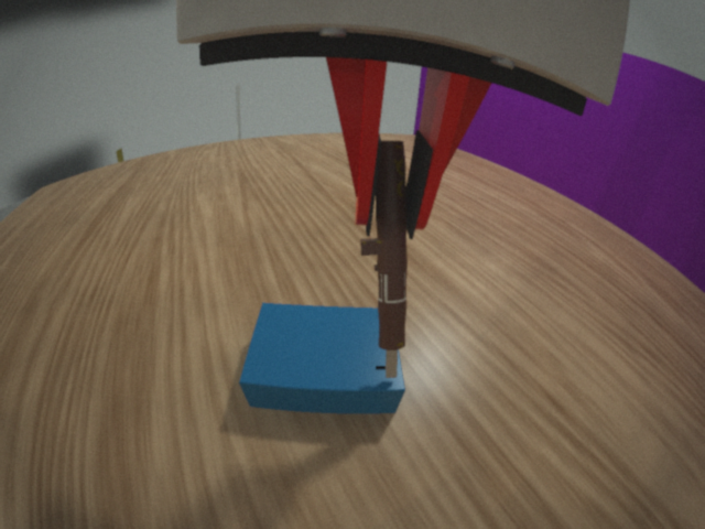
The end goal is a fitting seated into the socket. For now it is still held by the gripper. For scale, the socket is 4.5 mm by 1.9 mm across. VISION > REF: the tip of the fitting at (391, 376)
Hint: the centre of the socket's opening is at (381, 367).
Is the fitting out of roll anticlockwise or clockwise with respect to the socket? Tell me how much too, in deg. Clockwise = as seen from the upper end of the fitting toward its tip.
Can't tell exactly from this view: somewhere between 19 deg clockwise and 12 deg anticlockwise. I'd look again from closer, or from another side.
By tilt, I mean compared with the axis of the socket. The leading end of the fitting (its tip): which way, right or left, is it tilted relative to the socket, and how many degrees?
Right, 12°
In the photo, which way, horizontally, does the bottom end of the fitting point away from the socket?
Right
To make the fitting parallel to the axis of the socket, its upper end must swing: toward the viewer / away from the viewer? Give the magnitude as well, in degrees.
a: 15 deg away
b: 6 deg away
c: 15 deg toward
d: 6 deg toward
c
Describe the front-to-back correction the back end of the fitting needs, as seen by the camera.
Leaning toward the camera
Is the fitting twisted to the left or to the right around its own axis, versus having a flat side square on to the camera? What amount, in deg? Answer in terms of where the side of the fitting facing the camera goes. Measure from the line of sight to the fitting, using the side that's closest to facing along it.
Hard to tell from this view: probably between 0 deg and 32 deg right. I'd look again from closer, or from another side.
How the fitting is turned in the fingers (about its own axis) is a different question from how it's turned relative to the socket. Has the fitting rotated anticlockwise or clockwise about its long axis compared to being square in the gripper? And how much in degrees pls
Hard to tell from this view: somewhere between 25 deg clockwise and 6 deg anticlockwise. I'd look again from closer, or from another side.
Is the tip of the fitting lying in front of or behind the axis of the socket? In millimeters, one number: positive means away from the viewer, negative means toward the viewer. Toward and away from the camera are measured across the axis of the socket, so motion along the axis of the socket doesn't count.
-4.4
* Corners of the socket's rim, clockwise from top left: (375, 365), (386, 365), (387, 369), (375, 369)
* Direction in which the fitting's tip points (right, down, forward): [0.05, 0.96, 0.27]
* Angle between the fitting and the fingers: 26 deg
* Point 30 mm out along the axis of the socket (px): (395, 311)
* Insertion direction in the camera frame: [-0.07, 0.83, 0.56]
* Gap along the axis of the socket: 2.1 mm
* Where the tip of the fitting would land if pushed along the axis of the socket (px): (390, 379)
